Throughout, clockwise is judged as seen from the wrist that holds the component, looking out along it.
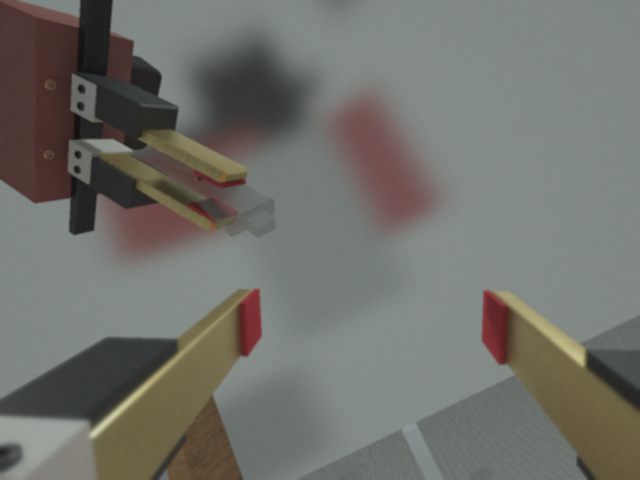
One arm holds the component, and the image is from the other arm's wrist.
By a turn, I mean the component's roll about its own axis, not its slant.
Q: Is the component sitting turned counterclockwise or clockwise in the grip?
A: clockwise
